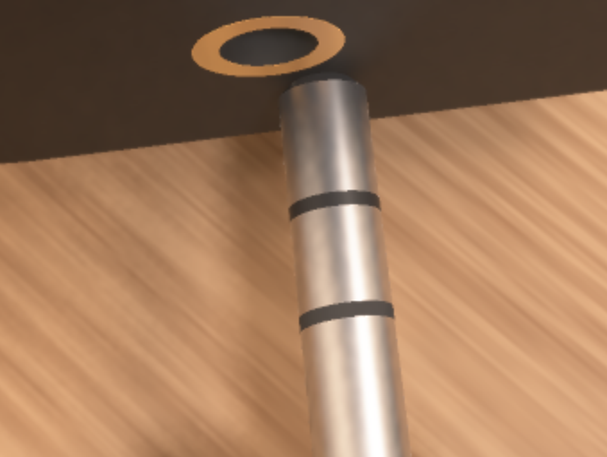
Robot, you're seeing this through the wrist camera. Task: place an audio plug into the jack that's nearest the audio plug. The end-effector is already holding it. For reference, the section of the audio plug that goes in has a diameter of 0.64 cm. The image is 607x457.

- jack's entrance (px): [268, 47]
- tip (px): [320, 84]
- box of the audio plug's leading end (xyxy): [290, 72, 351, 95]
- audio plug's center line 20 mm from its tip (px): [352, 365]
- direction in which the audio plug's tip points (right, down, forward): [-0.15, -0.89, 0.43]
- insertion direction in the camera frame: [-0.15, -0.89, 0.43]
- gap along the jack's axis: 0.1 mm
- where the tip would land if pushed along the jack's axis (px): [320, 82]
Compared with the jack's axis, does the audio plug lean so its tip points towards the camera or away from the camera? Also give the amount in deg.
0°
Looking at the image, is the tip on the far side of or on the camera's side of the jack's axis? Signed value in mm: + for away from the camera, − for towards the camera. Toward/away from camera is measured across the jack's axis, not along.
7.7
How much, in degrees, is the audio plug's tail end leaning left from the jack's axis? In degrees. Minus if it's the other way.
0
